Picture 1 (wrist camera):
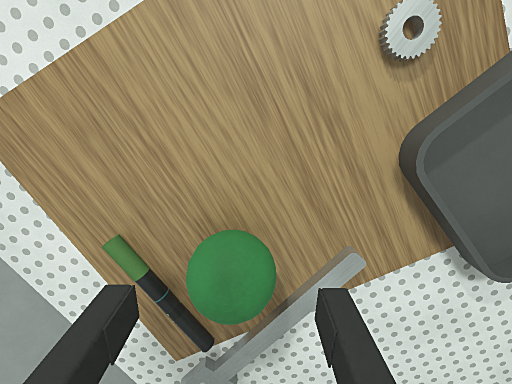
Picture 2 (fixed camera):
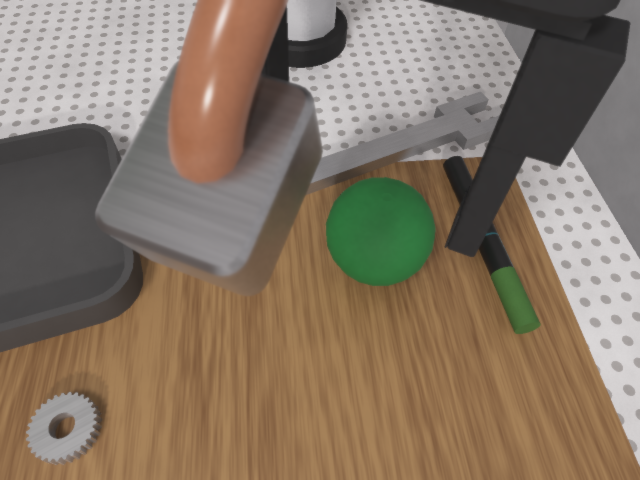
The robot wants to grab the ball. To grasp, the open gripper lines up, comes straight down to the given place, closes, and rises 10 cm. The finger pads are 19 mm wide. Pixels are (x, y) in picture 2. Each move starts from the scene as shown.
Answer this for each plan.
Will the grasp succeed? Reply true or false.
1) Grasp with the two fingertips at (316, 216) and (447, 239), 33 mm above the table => true
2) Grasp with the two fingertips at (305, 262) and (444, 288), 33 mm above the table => false
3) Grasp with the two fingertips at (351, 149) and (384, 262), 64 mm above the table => false
